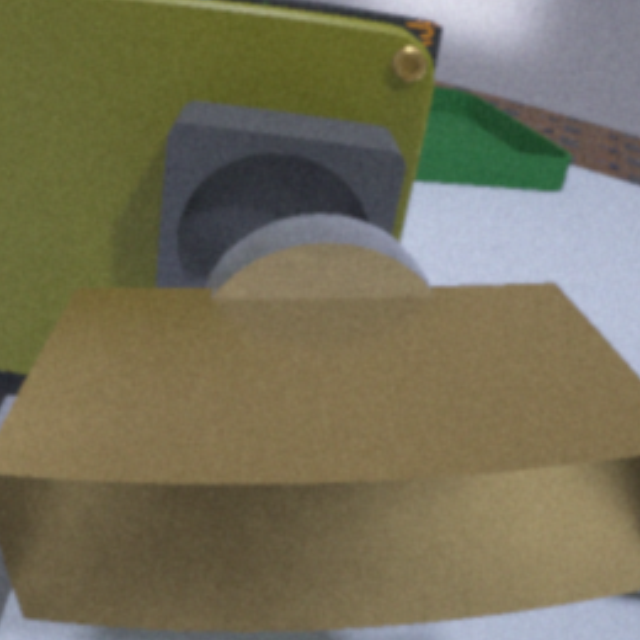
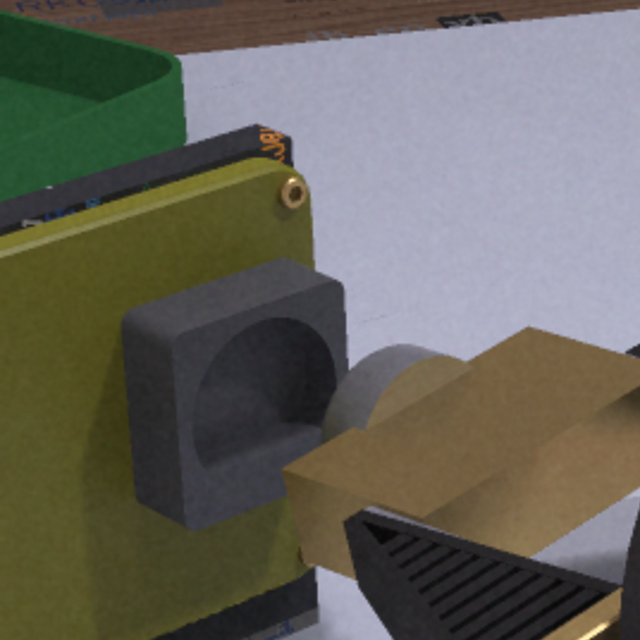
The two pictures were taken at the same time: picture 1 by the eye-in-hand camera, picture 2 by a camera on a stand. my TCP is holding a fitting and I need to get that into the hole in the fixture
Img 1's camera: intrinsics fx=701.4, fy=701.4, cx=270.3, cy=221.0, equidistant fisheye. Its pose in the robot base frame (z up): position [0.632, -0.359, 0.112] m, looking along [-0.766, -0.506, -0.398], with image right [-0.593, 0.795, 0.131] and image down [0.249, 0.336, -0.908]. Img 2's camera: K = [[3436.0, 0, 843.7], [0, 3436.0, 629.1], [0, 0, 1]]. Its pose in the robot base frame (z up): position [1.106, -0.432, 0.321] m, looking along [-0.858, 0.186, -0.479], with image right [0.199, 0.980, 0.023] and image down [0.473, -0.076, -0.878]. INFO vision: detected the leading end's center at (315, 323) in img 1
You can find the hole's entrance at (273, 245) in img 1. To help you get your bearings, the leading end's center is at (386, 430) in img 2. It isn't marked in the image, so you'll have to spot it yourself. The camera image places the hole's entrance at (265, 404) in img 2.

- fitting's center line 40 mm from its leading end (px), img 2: (546, 483)
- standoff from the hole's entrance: 26.2 mm
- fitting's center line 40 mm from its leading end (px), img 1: (350, 538)
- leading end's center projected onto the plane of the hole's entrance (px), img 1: (309, 239)

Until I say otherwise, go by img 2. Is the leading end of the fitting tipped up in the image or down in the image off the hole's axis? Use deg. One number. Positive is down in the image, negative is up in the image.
4.7

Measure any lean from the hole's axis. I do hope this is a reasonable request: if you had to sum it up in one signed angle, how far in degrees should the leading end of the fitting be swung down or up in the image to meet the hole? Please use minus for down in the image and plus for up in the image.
+4.7°
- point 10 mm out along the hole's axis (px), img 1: (272, 274)

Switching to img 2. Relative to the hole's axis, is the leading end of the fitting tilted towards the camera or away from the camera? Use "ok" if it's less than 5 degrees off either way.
ok

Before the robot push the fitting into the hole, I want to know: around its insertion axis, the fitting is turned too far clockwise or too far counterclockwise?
Too far counterclockwise

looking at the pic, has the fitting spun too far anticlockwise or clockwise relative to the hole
anticlockwise

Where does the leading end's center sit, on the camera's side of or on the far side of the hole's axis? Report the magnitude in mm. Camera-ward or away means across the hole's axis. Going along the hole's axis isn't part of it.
far side, 3.3 mm

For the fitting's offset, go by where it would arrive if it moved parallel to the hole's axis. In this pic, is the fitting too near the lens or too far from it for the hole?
Too far
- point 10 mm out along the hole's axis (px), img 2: (301, 422)
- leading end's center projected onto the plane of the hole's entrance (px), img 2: (290, 385)

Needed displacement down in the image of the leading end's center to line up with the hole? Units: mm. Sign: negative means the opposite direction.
5.1
